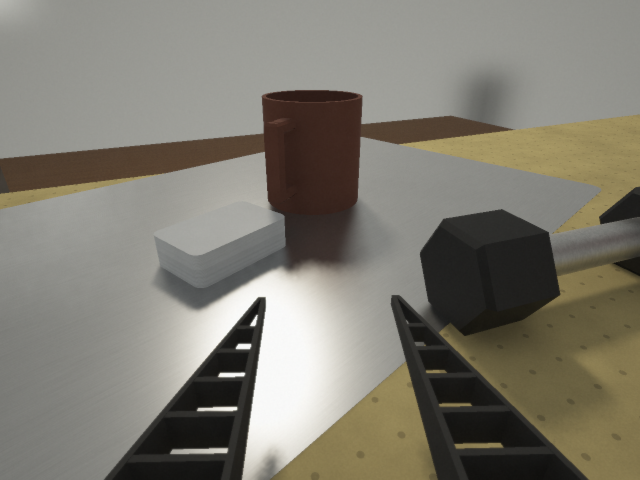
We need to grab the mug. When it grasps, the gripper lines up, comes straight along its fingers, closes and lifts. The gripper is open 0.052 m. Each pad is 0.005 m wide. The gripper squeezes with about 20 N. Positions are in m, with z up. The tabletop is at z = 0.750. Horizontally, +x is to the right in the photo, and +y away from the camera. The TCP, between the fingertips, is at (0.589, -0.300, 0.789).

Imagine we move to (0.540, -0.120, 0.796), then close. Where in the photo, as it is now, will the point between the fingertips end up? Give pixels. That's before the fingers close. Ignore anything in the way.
(263, 163)

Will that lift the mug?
Yes.

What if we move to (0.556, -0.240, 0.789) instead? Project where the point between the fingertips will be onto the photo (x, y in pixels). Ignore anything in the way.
(265, 236)

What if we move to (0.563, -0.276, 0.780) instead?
(273, 287)

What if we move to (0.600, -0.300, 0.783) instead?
(354, 311)

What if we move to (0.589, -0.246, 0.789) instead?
(326, 241)
